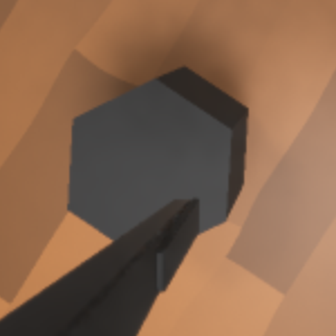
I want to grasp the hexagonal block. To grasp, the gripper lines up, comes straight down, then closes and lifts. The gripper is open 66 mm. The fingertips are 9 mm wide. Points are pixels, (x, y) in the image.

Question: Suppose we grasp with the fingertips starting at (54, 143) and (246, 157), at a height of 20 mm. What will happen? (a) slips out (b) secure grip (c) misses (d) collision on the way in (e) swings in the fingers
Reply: b
